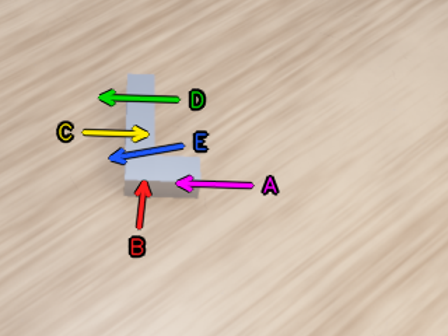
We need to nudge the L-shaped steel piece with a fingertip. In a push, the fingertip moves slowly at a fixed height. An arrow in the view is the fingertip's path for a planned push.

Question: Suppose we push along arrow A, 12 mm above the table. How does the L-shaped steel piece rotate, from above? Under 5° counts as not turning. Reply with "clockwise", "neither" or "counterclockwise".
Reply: clockwise

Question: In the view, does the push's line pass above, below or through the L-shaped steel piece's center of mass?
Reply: Below it

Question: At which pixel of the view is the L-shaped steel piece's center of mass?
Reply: (148, 143)
